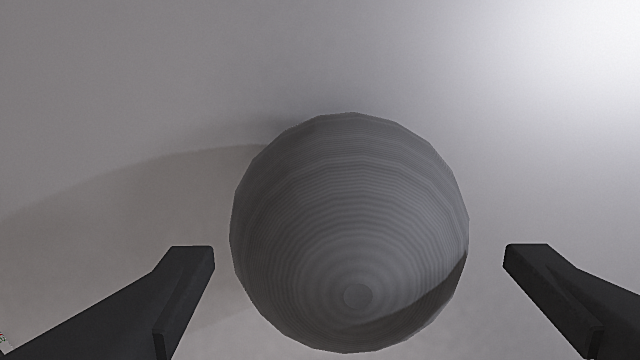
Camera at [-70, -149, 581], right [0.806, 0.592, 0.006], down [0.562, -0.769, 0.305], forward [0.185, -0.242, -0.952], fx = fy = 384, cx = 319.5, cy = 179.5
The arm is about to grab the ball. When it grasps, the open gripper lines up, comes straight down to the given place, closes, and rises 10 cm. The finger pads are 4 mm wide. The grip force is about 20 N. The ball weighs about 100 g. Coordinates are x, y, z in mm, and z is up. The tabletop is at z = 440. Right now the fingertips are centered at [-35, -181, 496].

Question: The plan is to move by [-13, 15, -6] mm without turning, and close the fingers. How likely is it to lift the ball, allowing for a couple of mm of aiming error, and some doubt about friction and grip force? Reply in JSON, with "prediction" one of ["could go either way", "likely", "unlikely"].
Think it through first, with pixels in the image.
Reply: Open fingertips: [207, 171] and [497, 170]
Their height above the table: 50 mm
Way in: clear.
The fingers overlap it by 12 mm from their tips.
They meet a corner or a slope.
That's too steep for friction to hold.
Answer: {"prediction": "unlikely"}
